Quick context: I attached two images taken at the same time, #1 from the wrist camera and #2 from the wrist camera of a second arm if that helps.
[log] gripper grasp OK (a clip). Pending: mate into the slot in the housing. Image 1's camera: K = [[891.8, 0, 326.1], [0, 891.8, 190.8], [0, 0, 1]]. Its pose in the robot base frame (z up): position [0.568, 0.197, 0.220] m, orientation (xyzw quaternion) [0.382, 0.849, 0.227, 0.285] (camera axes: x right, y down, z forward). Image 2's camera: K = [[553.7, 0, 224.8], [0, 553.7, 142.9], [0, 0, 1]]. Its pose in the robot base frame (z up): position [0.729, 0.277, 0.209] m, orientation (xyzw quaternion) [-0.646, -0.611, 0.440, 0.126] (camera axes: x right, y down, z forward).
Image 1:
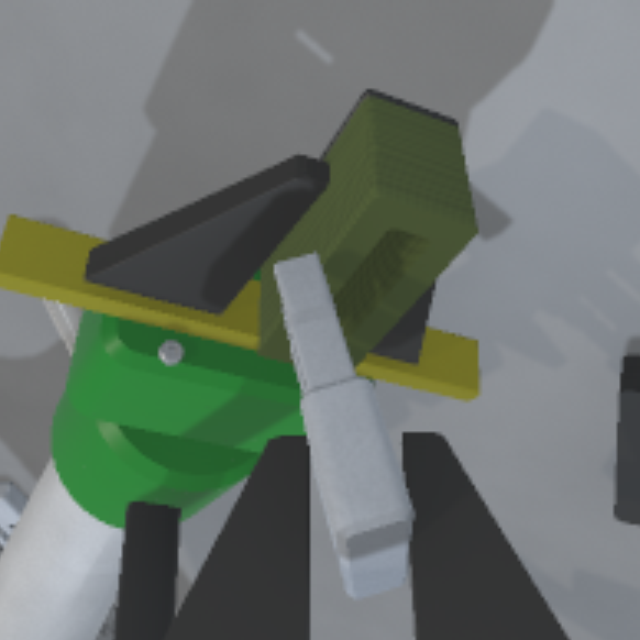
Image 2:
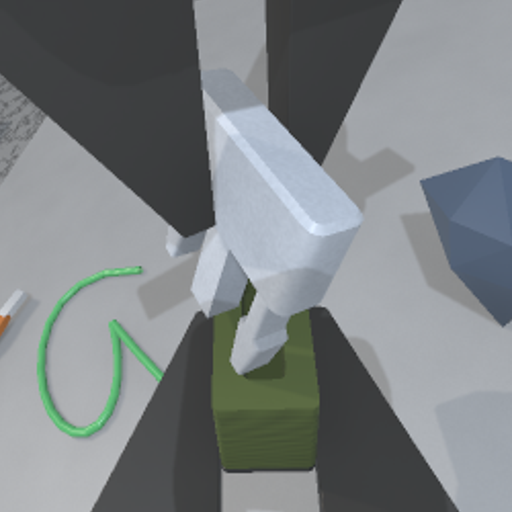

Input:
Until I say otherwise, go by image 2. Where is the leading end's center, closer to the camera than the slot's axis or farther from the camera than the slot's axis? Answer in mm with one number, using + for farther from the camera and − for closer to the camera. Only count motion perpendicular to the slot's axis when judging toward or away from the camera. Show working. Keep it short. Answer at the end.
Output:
Image 2: leading end at (213, 299), slot at (260, 296)
Image 1: leading end at (303, 307), slot at (359, 297)
Let g be the gap along the axis, d the offset away from image 2's camera, and s the offset to the right in image 2
s ≈ -9.1 mm
In image 2 it looks -0.4 mm out along the axis: 0.6 g + 0.8 d + 0.05 s = -0.4
In image 1 it looks 1.1 mm out along the axis: 0.8 g - 0.54 d + 0.26 s = 1.1
Solving: g = 2.9 mm, d = -2.1 mm
=> -2.1
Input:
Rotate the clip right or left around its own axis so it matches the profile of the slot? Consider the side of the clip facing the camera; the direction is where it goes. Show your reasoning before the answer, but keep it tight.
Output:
Across its leading end, its midline runs from (198, 305) to (228, 294)
Matched to the slot, that would run from (196, 297) to (231, 302)
So it's rolled about 30° right
=> left
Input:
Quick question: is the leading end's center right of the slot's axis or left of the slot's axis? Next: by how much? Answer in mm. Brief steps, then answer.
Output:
Leading end at (213, 299), slot at (260, 296)
Gap along the axis ≈ 2.9 mm
Pushed straight in, it lands at (215, 308)
Its miss has a component of 46.4 px left
Scale that way ≈ 5.12 px/mm
Offset = 46.4 / 5.12 = 9.1 mm
=> 9.1 mm left
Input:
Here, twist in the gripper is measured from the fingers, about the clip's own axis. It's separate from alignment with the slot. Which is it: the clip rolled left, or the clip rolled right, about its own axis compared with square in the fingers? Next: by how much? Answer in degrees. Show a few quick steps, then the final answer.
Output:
Across its leading end, its midline runs from (198, 305) to (228, 294)
Square in the fingers, that would run from (198, 304) to (229, 294)
So it's rolled about 1° right
=> 1° right
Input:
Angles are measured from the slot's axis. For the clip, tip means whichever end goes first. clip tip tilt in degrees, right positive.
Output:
-16
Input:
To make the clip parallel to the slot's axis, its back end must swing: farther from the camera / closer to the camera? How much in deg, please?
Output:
1° farther
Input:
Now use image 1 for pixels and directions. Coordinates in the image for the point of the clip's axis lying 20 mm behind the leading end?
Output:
(337, 423)
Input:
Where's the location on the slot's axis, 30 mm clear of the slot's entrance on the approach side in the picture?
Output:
(370, 470)
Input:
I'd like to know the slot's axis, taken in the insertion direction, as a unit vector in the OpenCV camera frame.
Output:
[-0.02, -0.73, 0.69]
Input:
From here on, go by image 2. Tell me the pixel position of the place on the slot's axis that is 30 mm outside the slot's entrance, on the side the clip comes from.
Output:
(255, 182)
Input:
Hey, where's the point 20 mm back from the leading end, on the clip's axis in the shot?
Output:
(236, 228)
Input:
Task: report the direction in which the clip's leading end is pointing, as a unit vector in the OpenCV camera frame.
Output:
[-0.20, 0.77, 0.60]
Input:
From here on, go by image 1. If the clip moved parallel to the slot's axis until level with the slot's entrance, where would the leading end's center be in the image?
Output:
(303, 292)
